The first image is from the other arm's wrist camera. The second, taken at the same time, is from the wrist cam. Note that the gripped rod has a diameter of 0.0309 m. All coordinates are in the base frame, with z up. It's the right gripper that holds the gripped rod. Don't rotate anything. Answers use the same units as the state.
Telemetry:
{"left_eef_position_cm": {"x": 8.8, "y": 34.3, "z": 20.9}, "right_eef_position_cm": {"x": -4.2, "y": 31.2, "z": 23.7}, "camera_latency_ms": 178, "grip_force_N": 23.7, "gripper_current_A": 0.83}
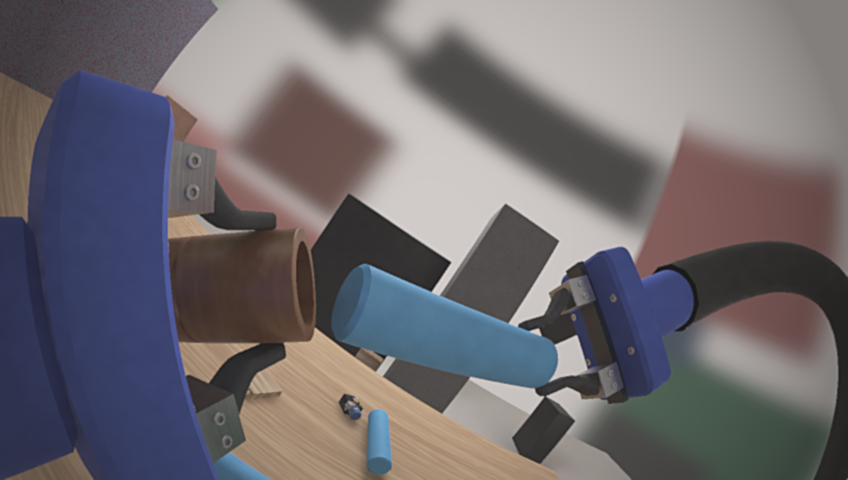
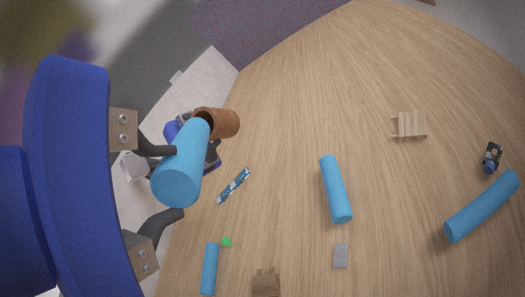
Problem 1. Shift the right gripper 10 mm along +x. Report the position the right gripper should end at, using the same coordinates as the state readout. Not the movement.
{"x": -3.2, "y": 31.2, "z": 23.7}

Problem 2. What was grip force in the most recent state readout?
23.7 N
